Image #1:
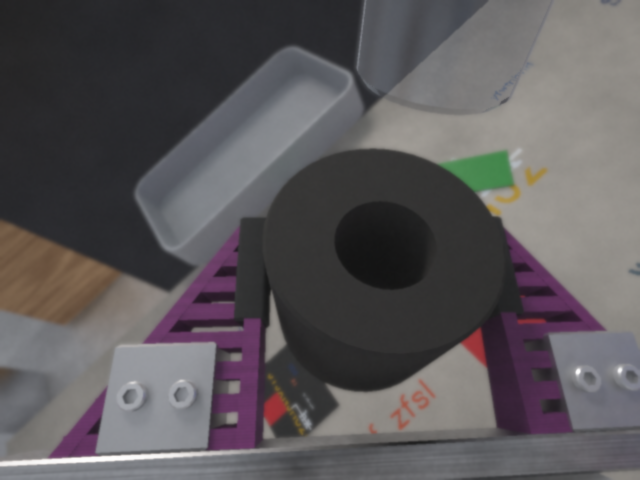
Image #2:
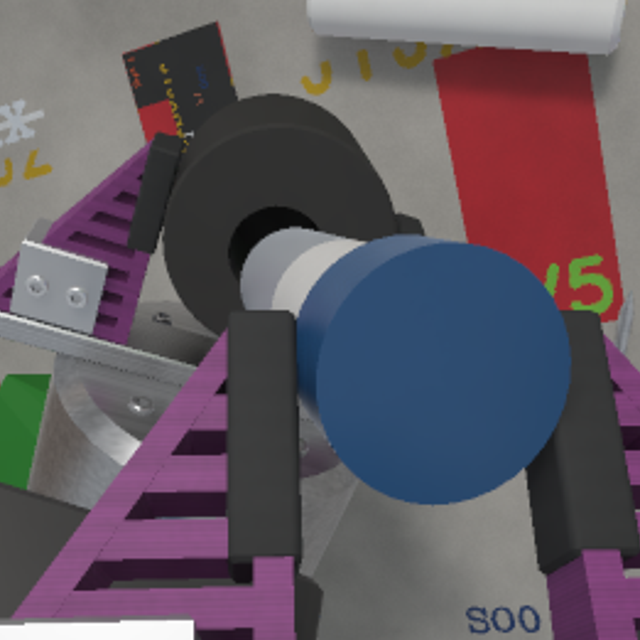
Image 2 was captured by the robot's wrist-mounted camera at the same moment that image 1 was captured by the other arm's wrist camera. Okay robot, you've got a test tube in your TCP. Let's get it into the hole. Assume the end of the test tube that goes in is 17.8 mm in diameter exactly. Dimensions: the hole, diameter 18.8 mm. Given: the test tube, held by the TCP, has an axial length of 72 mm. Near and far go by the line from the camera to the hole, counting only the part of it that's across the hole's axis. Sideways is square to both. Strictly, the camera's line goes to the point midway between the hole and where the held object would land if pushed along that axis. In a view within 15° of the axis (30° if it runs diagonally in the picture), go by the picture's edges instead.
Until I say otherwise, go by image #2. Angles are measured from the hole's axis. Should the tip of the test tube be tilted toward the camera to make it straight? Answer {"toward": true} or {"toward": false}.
{"toward": true}
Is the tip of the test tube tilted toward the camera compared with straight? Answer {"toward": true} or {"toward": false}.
{"toward": false}
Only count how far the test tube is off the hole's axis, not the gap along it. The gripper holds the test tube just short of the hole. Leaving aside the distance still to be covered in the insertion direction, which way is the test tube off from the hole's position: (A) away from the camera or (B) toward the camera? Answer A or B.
B
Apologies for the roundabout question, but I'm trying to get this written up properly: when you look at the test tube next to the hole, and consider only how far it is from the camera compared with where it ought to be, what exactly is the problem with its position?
It's too close to the camera
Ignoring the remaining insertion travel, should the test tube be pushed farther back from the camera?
Yes.
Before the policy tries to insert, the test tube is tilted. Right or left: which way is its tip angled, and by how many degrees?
Left, 8.3 degrees
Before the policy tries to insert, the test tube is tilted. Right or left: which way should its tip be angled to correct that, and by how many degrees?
Right, 8.3 degrees
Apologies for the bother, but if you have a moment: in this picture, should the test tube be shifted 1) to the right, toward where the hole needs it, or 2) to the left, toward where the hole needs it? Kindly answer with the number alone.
2
